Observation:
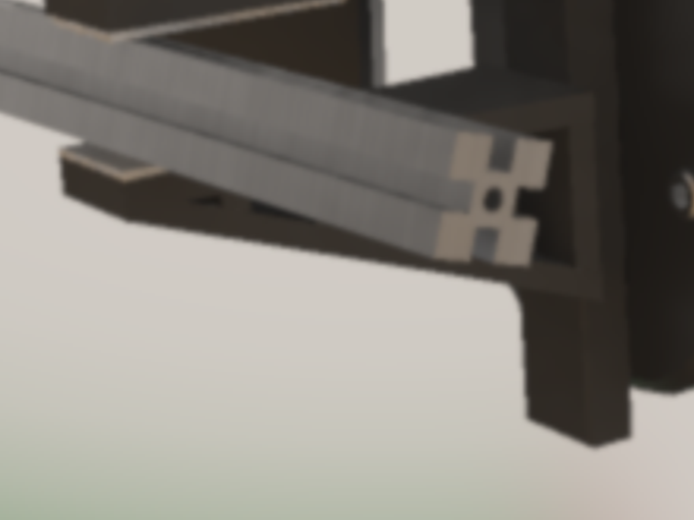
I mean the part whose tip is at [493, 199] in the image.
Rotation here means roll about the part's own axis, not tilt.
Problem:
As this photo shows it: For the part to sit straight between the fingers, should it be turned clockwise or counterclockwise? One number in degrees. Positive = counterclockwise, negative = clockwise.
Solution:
17
